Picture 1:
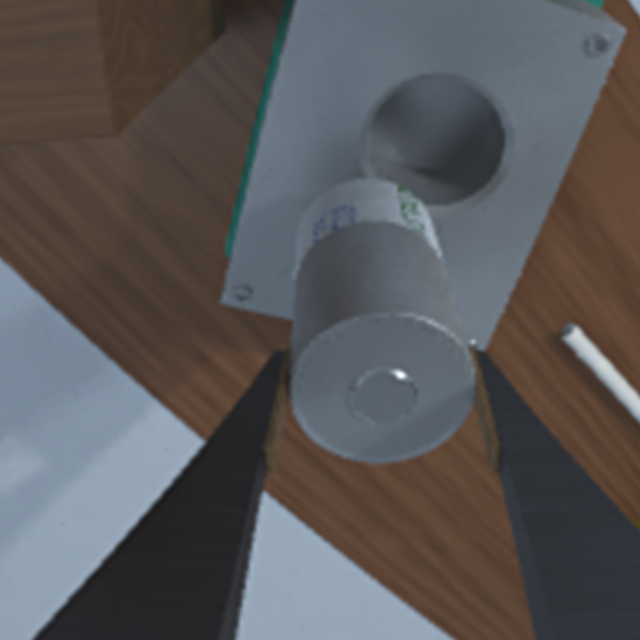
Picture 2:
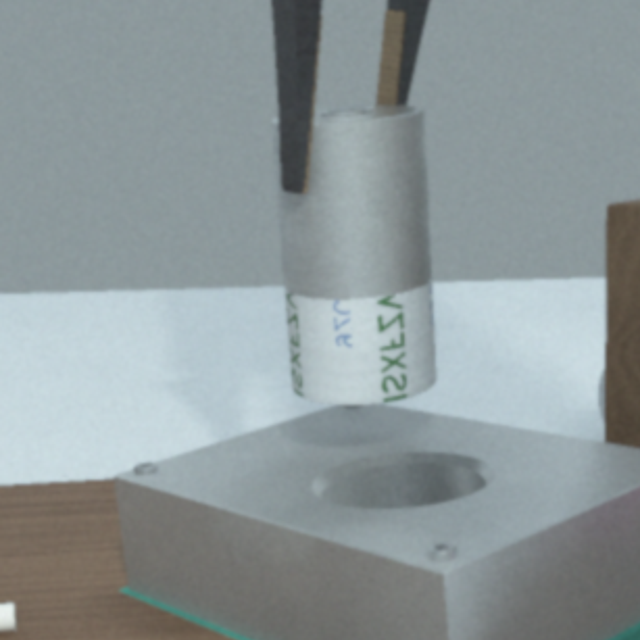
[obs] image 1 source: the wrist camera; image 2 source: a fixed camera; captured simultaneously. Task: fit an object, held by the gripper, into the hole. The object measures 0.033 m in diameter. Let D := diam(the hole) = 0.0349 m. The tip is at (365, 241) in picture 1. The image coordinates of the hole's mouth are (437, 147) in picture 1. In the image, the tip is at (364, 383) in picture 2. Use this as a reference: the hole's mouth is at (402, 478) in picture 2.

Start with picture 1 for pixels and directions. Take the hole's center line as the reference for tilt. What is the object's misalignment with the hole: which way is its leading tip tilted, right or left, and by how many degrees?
Left, 2.9 degrees

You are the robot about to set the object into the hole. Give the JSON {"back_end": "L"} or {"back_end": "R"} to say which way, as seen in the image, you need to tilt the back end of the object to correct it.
{"back_end": "L"}

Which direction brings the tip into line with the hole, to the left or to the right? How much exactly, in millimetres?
Right, 20 mm

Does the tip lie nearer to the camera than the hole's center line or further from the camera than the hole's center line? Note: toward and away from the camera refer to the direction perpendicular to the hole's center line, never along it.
Further

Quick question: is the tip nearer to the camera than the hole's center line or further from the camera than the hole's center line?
Further

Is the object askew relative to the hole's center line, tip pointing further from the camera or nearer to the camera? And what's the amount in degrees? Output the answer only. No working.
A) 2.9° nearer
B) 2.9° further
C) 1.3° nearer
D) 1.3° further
B

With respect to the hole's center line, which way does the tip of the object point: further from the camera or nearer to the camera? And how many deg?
Further, 2.9°
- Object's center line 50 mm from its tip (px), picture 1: (379, 358)
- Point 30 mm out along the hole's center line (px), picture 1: (449, 200)
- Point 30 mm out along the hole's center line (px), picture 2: (390, 341)
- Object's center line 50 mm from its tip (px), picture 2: (350, 164)
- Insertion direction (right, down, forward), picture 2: [0.10, 0.97, 0.22]
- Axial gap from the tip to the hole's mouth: 16 mm
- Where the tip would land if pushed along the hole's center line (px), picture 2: (370, 448)
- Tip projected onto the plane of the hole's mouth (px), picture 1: (365, 212)

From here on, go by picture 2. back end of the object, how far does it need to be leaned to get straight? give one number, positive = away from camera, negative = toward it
+3.8°
